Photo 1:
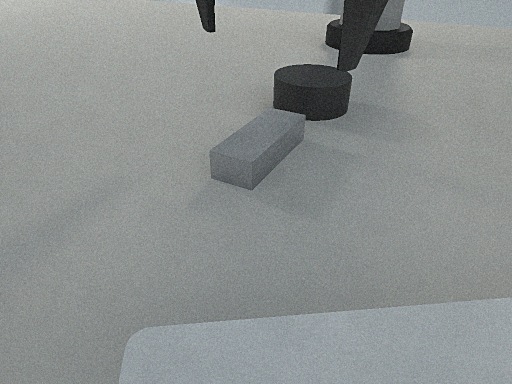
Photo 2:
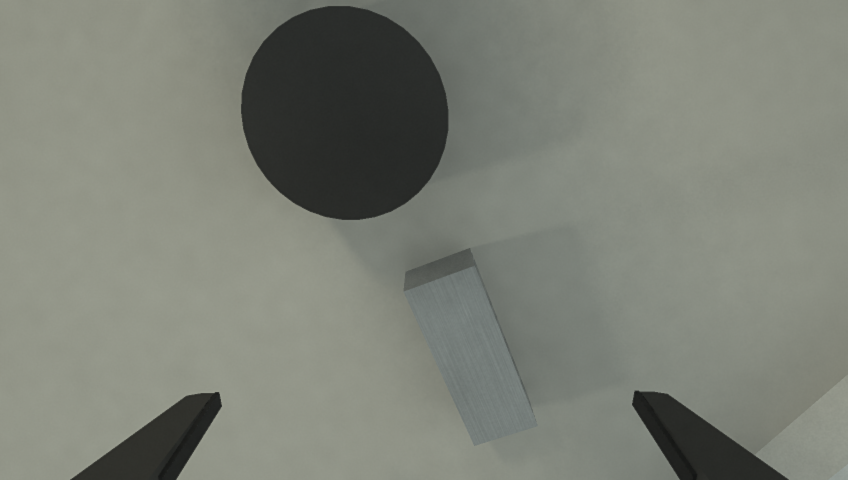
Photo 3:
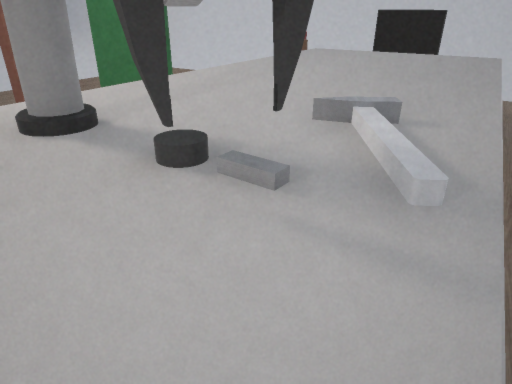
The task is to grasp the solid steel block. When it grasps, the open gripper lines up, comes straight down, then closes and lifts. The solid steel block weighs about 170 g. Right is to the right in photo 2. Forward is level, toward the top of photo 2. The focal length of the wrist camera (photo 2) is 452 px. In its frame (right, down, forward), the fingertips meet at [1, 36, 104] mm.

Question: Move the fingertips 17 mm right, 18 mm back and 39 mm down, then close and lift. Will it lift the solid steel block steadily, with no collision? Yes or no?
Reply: Yes

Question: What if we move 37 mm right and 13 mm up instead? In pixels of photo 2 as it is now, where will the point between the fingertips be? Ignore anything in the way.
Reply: [607, 439]

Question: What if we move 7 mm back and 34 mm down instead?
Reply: [426, 342]

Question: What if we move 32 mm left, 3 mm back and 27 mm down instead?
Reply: [314, 346]

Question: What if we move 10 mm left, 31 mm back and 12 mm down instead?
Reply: [389, 461]

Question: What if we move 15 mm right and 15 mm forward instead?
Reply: [494, 342]

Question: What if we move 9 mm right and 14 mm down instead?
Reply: [461, 361]

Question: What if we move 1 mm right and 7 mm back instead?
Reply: [429, 422]
